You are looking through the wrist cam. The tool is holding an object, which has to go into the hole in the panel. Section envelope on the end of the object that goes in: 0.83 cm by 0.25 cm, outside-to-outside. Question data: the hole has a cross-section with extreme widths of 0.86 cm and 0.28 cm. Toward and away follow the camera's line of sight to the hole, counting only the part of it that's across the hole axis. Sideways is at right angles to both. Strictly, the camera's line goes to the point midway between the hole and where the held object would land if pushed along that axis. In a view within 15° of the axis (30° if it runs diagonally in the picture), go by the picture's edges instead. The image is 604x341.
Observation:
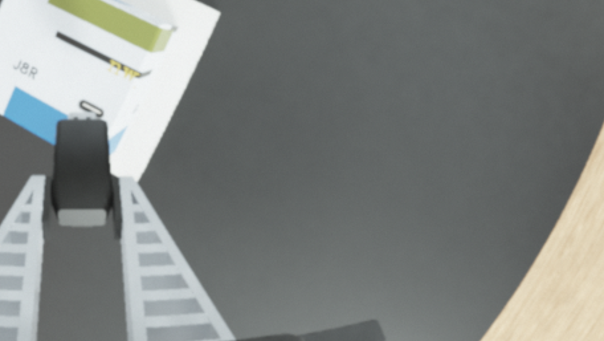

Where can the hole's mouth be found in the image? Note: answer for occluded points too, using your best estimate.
x=91, y=108
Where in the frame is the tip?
x=82, y=114
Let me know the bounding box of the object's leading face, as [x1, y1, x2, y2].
[68, 111, 95, 118]
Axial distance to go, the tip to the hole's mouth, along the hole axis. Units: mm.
11.3 mm
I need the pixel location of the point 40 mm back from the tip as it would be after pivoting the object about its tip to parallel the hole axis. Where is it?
x=26, y=139
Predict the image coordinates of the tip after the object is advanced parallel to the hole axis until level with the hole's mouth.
x=93, y=109
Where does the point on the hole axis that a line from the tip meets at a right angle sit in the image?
x=80, y=113
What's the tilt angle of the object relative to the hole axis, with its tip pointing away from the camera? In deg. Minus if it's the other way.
3.4
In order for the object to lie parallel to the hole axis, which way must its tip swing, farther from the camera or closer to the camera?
Closer
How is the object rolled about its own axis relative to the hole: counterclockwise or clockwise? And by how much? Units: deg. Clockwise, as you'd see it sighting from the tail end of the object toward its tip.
Counterclockwise, 21.1 deg
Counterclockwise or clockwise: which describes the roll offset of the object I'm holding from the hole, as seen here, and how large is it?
Counterclockwise, 21.1°.
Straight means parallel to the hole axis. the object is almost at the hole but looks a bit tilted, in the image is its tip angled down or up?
its tip is angled up.
